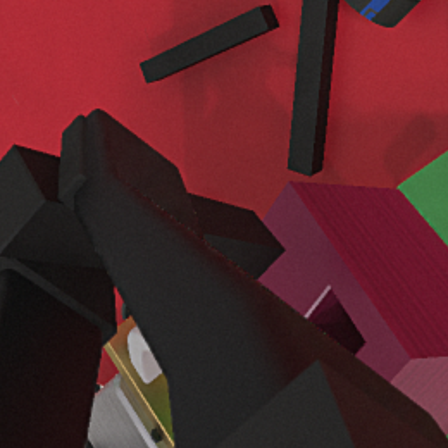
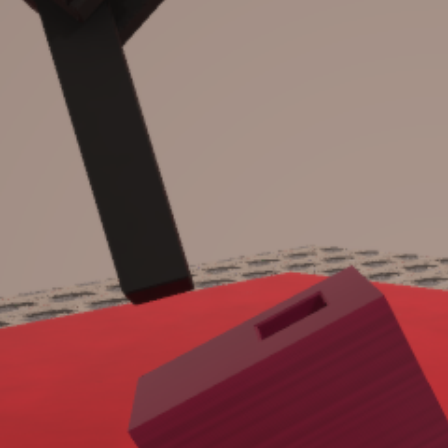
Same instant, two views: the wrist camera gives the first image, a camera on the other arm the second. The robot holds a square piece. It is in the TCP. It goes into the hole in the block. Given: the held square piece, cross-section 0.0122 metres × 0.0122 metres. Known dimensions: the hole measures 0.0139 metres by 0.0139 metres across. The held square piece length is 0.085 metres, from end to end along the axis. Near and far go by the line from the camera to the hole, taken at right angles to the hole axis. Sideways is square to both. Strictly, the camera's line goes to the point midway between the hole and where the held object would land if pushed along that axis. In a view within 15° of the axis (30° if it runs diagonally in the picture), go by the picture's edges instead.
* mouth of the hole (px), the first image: (330, 332)
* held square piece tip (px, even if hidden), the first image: (253, 247)
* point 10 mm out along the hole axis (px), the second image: (265, 269)
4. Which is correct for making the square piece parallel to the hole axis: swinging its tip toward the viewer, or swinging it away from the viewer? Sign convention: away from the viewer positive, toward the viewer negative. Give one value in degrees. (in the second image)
21
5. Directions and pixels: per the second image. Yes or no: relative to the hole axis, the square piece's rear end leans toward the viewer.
no
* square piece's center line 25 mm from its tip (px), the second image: (123, 168)
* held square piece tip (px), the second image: (160, 292)
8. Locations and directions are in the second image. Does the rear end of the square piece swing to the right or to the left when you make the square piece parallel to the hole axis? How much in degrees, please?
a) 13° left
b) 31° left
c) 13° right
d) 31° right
a
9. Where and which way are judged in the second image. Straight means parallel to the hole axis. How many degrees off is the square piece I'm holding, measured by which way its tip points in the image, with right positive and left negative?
-13°
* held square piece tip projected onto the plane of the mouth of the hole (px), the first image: (298, 248)
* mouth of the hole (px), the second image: (290, 315)
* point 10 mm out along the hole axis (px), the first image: (298, 334)
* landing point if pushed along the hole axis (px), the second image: (199, 356)
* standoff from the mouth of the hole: 14.4 mm
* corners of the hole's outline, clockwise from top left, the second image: (256, 324), (318, 291), (327, 304), (261, 340)
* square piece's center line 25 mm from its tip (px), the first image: (200, 237)
